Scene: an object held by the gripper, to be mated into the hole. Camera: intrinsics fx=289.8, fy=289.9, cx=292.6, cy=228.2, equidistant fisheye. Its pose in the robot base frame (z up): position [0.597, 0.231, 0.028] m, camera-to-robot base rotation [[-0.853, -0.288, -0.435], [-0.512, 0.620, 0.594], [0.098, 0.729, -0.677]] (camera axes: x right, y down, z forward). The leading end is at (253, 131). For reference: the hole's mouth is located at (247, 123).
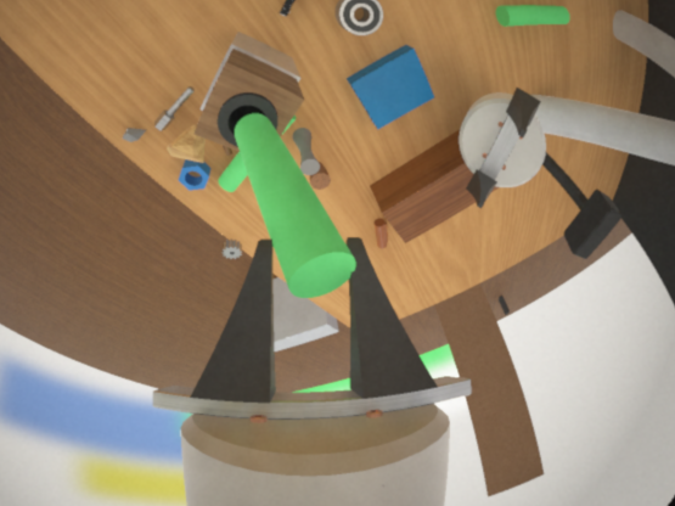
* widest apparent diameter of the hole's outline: 39 px
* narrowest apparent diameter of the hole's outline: 35 px
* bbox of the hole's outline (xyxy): [227, 105, 267, 139]
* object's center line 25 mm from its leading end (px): (262, 150)
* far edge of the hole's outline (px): (246, 139)
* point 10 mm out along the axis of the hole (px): (247, 130)
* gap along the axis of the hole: 3 mm
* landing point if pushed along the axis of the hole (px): (253, 129)
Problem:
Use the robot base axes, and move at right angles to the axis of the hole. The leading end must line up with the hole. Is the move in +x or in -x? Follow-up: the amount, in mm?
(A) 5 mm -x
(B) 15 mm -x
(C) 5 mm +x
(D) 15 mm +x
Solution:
C
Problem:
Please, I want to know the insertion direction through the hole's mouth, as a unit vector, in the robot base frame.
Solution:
[0.00, 0.00, -1.00]
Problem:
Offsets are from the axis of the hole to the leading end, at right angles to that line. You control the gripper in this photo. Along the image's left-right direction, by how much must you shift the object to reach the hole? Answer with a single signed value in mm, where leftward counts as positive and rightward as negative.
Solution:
+4 mm
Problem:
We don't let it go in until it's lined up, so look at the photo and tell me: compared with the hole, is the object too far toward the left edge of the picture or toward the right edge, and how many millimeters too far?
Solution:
Toward the right edge, 4 mm
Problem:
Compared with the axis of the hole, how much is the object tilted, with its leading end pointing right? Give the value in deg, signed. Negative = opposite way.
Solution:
-11.6
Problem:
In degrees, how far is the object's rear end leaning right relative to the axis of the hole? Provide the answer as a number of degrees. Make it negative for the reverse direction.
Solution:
11.6
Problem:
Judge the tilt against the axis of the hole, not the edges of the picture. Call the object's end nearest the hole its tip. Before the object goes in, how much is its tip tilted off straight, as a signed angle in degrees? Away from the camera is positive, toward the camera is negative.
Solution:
+3.7°
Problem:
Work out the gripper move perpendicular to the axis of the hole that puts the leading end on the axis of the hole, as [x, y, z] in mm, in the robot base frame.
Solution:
[5.3, -2.2, 0.0]
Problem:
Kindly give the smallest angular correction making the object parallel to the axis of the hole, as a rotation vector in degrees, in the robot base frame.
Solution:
[-8, 9, 0]
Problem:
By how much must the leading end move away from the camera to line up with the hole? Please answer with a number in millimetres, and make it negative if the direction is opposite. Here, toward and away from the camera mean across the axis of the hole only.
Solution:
-4
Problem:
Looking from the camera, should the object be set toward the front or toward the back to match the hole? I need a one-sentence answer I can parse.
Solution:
It should be set toward the front.
